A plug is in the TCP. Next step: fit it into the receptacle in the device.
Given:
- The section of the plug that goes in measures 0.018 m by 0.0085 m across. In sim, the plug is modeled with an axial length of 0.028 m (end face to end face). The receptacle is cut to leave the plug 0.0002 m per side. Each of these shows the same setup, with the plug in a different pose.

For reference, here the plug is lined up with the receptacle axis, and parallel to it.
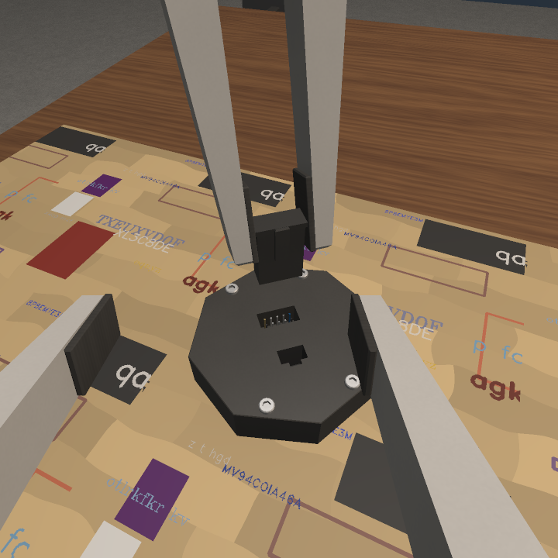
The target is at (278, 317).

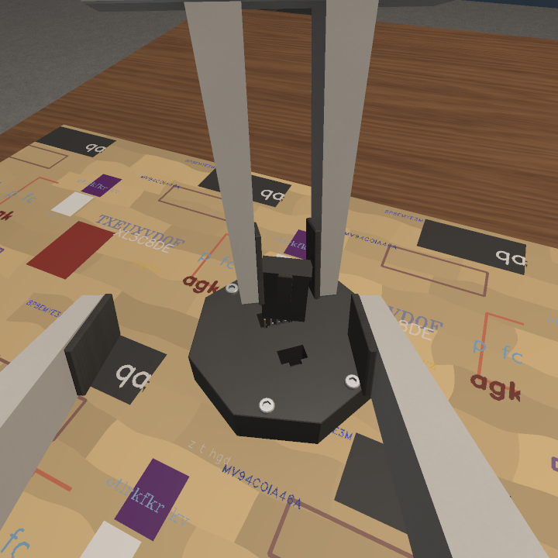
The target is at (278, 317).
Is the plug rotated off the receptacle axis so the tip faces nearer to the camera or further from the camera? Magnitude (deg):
0°

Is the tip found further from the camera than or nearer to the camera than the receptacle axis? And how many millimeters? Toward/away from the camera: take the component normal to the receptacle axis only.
6.9 mm nearer

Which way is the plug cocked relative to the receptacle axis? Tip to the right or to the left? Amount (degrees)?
1° left
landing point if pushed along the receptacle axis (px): (283, 329)
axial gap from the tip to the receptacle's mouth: 12.1 mm

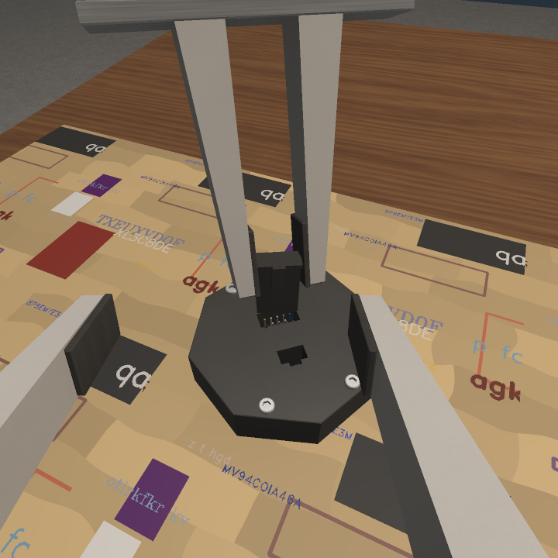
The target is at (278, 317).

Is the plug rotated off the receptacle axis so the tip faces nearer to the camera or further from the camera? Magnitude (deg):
3° nearer

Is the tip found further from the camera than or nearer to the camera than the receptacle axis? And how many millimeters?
2.2 mm further

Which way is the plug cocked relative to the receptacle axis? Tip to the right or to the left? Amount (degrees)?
1° left
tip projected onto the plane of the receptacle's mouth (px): (276, 313)
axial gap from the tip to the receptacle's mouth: 5.7 mm

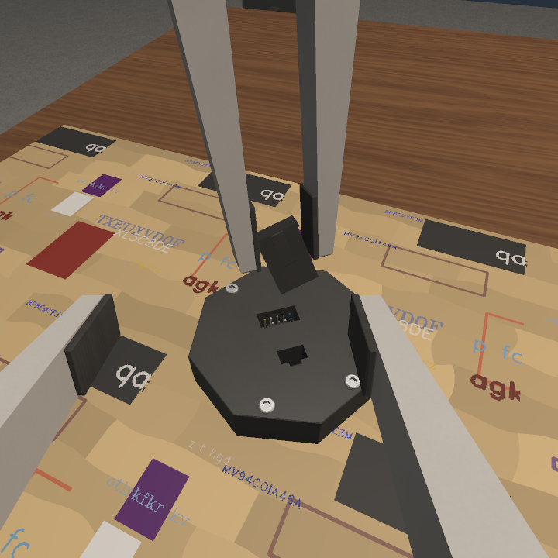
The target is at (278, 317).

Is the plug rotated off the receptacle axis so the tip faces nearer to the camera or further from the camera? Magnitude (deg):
14° nearer

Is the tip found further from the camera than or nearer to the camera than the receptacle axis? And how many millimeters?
8.0 mm further

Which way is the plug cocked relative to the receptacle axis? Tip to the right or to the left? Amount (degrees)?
23° right
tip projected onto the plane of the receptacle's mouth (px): (296, 304)
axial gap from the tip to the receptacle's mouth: 15.5 mm

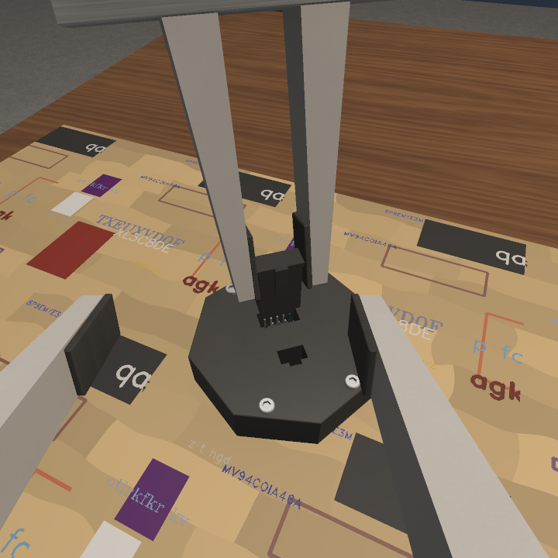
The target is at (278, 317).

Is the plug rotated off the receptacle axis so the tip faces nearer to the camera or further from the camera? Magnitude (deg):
0°

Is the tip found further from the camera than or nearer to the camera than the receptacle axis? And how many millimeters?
0.1 mm nearer

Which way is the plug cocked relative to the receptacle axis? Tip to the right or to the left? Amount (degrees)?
0°
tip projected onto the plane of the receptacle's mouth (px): (277, 317)
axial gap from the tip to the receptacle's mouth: 8.7 mm

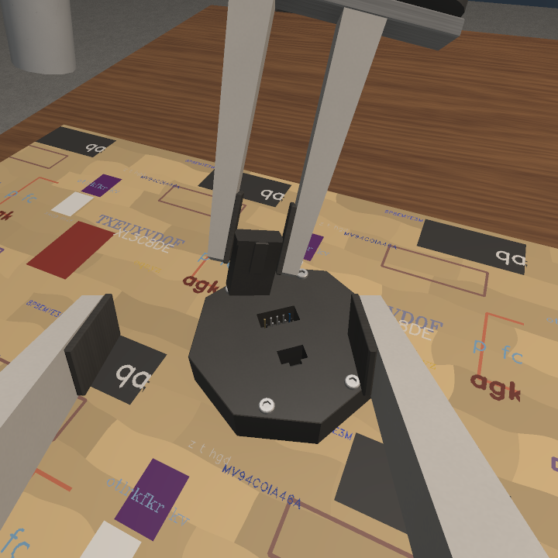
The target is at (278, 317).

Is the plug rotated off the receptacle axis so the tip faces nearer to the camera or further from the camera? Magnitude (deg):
11° nearer

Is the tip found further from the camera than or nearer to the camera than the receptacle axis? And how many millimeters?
4.5 mm further

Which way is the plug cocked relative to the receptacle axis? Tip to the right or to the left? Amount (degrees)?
13° left
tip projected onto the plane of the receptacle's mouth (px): (249, 310)
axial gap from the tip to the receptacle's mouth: 14.6 mm

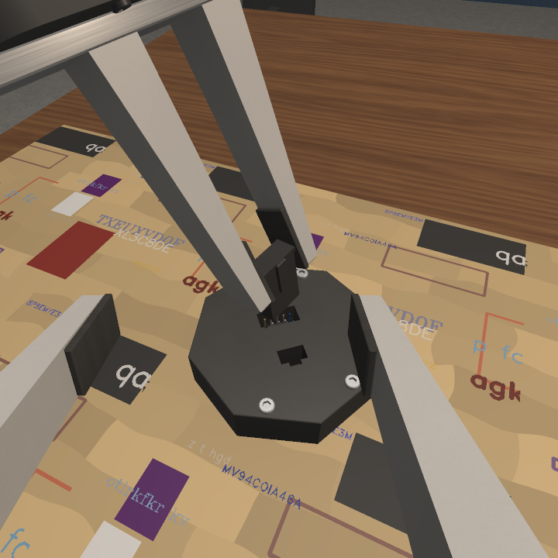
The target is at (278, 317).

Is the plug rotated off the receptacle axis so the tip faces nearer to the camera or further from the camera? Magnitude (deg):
1° nearer

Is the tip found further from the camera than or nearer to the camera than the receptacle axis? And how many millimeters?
1.6 mm nearer

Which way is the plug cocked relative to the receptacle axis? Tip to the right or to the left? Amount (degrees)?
7° right
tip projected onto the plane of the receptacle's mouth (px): (279, 319)
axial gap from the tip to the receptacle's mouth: 11.5 mm

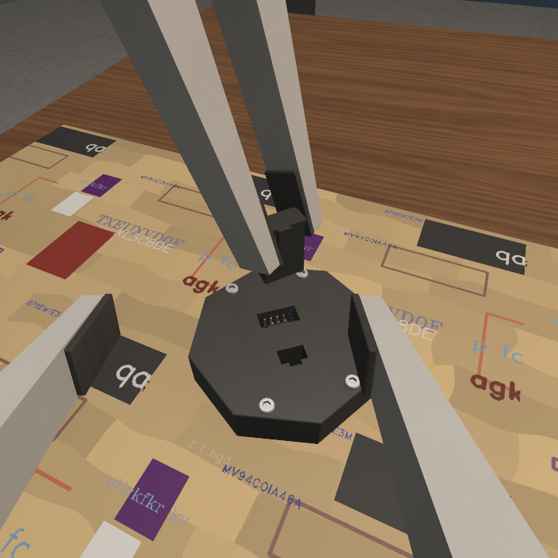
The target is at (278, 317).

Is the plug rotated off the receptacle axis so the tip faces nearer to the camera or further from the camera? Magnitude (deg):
0°

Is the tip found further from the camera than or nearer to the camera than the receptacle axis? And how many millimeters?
6.2 mm further

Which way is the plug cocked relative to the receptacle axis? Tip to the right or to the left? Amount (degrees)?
2° right
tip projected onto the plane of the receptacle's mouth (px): (280, 306)
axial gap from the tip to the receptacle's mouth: 23.7 mm
